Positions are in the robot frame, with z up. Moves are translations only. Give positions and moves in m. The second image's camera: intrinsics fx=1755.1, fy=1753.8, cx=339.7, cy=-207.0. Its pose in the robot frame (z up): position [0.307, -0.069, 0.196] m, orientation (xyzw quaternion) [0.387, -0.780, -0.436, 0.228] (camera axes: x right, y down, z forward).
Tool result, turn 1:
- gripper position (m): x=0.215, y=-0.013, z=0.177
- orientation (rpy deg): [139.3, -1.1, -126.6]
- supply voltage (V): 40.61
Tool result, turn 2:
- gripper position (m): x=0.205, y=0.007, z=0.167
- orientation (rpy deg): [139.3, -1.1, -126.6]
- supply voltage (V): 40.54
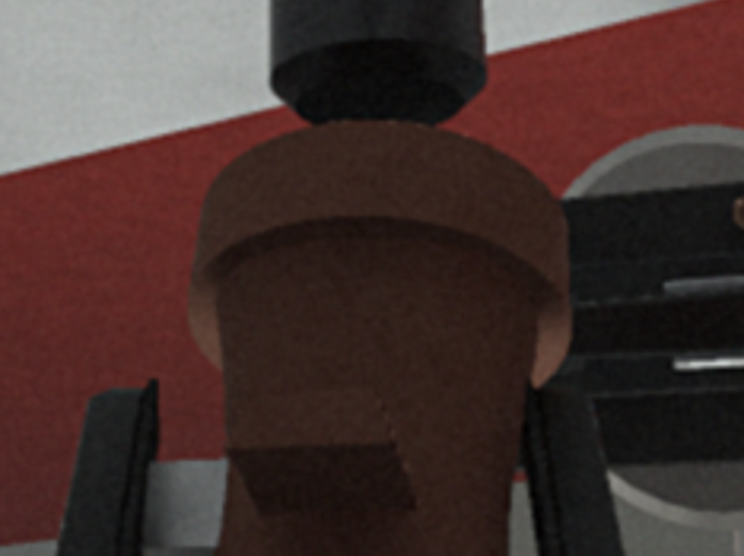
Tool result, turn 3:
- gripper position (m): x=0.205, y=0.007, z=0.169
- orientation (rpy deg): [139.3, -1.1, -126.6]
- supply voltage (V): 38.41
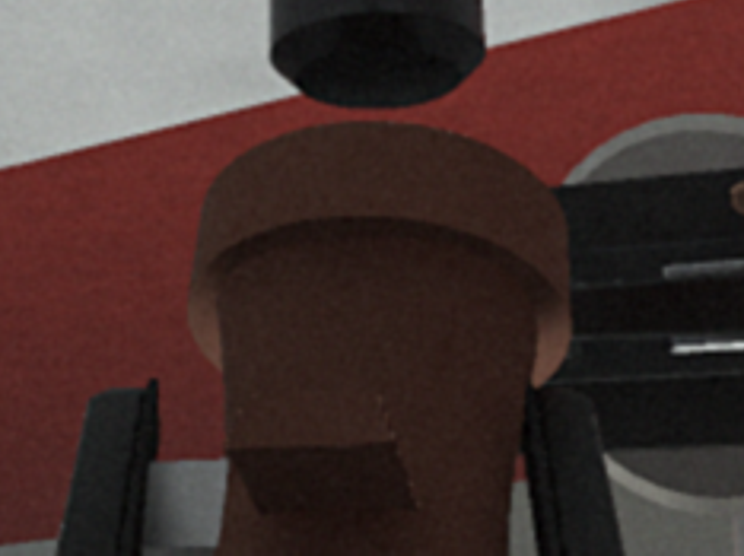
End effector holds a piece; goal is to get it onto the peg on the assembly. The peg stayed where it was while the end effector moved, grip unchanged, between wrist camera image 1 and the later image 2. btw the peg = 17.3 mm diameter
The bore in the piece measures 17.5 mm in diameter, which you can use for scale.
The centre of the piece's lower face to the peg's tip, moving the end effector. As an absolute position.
x=0.205, y=0.007, z=0.157
